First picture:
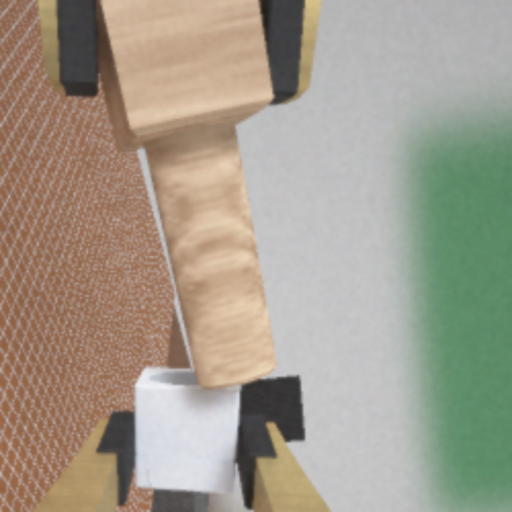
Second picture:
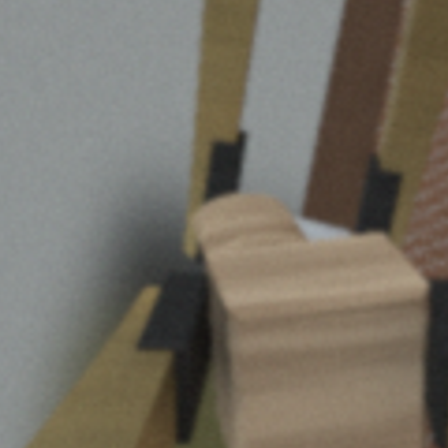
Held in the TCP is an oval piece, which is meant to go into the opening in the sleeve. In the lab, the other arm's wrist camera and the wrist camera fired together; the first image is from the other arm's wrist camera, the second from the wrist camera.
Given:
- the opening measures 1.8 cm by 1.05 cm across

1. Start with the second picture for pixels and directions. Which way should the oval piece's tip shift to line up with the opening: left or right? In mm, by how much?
right, 9.5 mm

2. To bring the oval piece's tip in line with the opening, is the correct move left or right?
right

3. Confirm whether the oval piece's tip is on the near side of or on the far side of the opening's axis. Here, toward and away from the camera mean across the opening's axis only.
near side

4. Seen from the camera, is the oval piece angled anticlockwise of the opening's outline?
Yes

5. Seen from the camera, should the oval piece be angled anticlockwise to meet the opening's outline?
No

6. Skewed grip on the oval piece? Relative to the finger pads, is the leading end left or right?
left

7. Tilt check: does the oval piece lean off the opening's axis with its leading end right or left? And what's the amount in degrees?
left, 14°

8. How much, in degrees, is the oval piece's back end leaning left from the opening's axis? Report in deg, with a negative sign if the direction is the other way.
-14
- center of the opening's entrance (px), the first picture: (189, 377)
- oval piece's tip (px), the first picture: (238, 379)
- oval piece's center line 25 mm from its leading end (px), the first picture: (212, 248)
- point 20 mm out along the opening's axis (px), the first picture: (191, 284)
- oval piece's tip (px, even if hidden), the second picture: (240, 216)
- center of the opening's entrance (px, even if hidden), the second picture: (283, 292)
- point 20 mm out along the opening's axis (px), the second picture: (279, 335)
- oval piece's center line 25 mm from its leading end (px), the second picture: (268, 269)
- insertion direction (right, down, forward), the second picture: [0.02, -0.34, 0.94]
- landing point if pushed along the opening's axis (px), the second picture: (241, 210)
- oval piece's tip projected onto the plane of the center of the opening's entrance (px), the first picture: (237, 398)

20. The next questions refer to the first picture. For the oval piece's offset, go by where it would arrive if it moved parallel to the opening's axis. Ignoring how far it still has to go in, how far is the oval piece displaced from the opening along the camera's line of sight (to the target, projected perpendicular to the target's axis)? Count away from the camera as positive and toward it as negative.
-12.8 mm

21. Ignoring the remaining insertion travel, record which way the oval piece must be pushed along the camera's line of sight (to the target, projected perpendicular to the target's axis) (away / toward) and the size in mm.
Away, 12.8 mm
